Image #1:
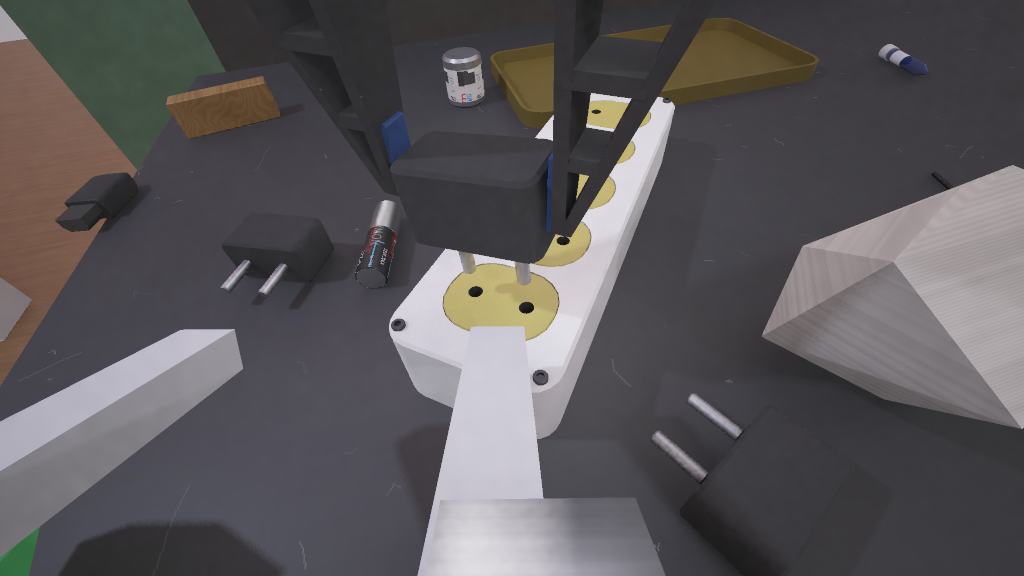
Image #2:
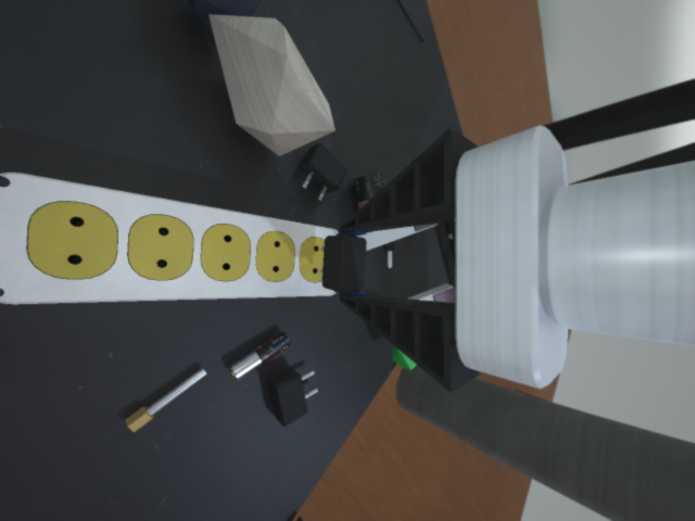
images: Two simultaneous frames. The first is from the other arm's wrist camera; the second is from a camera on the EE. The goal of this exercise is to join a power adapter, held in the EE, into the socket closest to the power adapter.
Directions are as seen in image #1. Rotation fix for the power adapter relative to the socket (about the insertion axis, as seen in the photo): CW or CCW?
CW

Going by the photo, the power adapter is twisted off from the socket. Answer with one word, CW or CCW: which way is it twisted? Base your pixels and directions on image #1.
CCW

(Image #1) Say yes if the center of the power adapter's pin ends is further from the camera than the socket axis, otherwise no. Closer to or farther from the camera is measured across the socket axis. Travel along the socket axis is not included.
yes

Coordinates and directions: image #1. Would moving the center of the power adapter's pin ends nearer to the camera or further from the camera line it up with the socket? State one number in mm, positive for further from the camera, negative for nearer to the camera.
-0.9

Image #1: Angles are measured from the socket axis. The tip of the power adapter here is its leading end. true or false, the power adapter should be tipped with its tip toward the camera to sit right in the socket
false

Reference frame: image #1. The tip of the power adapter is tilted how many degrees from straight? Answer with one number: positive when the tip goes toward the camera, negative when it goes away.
+3°

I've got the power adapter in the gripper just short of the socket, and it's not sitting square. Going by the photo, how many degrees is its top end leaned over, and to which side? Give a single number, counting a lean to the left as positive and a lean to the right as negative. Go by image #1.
3°

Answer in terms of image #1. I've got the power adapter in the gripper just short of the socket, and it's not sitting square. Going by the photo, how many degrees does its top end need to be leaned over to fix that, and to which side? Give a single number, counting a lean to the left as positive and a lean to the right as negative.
-3°
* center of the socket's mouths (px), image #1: (500, 299)
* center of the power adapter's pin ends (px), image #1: (496, 275)
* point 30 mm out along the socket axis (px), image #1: (492, 230)
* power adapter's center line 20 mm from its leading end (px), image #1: (486, 224)
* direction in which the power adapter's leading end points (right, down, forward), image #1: [0.12, 0.70, 0.71]
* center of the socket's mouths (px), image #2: (315, 259)
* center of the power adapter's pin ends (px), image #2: (322, 260)
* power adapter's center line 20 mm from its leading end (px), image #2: (336, 262)
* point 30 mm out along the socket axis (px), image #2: (336, 259)
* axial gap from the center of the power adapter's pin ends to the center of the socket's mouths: 10.6 mm
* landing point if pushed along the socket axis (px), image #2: (315, 260)
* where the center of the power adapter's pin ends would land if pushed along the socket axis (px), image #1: (499, 297)

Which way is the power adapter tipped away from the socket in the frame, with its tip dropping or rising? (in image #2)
rising
